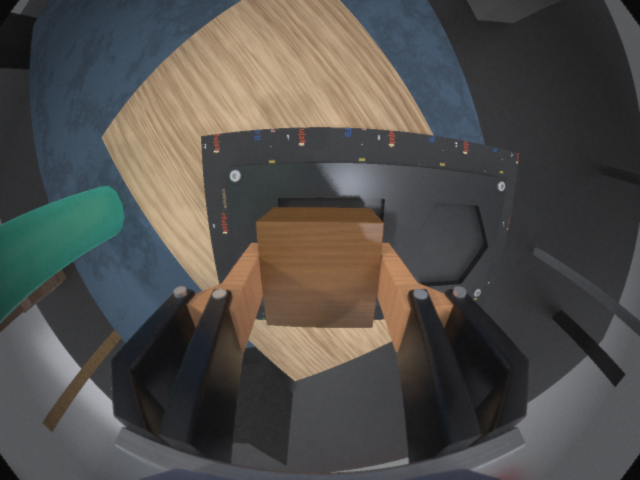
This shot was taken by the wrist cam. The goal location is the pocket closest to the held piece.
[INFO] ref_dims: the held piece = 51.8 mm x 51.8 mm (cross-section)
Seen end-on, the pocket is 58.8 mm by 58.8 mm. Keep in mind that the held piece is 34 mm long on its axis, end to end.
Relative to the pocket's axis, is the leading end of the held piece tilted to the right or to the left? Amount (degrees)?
Right, 2°

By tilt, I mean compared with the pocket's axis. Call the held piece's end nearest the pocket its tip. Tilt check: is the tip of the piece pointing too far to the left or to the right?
right

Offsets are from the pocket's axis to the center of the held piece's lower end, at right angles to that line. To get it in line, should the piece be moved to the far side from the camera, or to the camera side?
To the camera side, 0.9 mm.

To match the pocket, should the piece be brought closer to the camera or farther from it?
Closer

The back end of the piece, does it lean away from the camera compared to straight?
No

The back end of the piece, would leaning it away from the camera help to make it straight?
Yes
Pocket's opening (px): (331, 248)
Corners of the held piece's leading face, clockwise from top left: (274, 207), (370, 208), (364, 293), (279, 291)
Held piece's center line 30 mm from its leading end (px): (319, 276)
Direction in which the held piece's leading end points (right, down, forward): [0.04, -0.30, 0.95]
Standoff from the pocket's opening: 3.8 mm
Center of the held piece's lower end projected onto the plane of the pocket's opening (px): (321, 250)
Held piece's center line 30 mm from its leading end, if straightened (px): (322, 279)
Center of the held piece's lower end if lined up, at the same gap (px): (331, 250)
